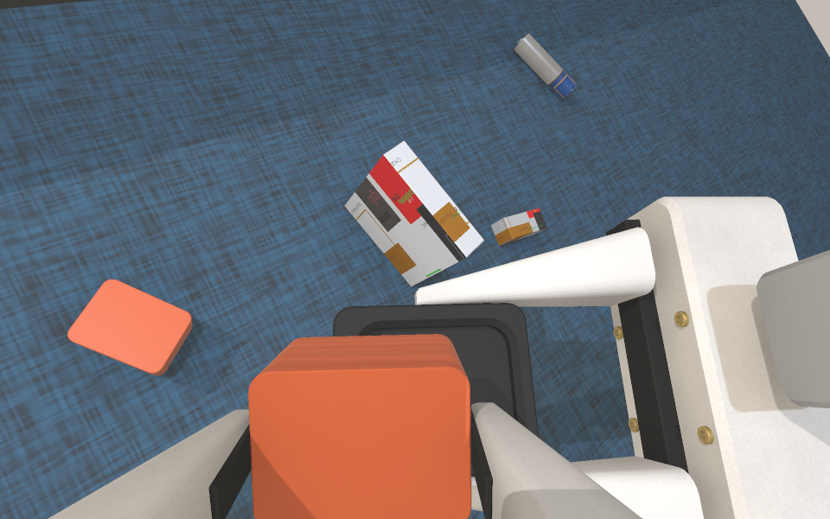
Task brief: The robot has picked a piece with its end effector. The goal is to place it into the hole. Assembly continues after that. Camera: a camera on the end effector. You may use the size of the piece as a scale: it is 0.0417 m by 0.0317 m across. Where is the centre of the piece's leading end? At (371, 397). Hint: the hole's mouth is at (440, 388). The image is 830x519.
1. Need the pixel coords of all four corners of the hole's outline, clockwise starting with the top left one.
(359, 327), (510, 323), (523, 451), (360, 462)
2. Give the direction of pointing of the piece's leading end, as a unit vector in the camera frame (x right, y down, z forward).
[-0.02, -0.06, 1.00]
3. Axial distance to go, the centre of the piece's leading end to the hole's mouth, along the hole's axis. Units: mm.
Unclear when looking along the axis: roughly 9 to 24 mm. A side view would help.
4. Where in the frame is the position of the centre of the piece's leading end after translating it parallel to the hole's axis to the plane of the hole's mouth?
(369, 396)
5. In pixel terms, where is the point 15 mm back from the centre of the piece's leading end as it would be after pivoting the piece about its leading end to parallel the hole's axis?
(374, 399)
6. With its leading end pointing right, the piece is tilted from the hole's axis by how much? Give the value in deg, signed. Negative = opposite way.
6
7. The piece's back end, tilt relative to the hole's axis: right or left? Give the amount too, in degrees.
6° left
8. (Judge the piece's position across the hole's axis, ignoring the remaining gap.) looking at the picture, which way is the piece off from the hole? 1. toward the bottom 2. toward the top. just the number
1
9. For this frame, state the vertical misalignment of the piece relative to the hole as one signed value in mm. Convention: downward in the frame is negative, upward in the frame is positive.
-2 mm
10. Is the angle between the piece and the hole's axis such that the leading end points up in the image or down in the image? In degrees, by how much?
19° up
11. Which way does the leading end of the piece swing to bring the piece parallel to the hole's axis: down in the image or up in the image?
down
